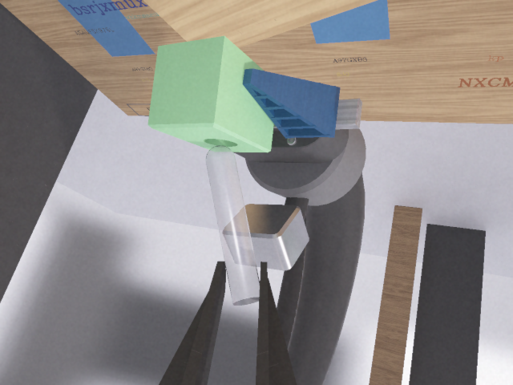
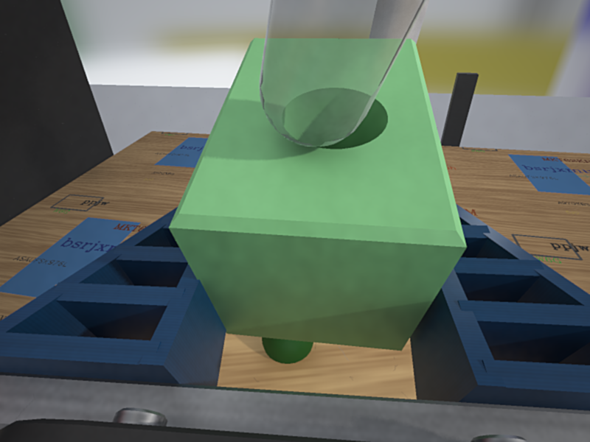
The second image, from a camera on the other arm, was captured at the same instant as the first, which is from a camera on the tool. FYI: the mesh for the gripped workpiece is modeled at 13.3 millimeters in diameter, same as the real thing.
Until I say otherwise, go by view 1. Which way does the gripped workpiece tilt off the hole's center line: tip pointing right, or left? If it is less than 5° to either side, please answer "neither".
Left

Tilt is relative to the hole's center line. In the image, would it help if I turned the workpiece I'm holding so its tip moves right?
Yes
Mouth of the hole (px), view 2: (334, 115)
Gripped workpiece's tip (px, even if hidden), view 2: (303, 128)
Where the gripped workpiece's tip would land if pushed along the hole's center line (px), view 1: (217, 144)
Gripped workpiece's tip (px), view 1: (217, 146)
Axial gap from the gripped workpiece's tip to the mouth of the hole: 0.5 mm
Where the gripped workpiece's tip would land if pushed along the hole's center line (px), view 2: (303, 131)
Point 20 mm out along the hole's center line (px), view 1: (215, 188)

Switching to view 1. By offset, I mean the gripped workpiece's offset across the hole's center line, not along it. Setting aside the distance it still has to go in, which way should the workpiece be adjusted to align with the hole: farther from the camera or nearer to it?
Nearer

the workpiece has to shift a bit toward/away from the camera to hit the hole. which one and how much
toward, 5.6 mm
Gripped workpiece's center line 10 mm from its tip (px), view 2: (324, 63)

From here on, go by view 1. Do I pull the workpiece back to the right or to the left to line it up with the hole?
right

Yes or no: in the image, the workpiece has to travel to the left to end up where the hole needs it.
No

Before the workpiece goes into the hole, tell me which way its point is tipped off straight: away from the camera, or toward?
Away

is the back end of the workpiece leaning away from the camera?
no
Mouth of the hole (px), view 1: (220, 142)

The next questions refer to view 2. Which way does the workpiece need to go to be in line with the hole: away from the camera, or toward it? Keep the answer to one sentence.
It needs to go away from the camera.

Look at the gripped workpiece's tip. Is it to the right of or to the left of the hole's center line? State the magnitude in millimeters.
4.2 mm left

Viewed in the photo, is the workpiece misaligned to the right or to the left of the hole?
Left
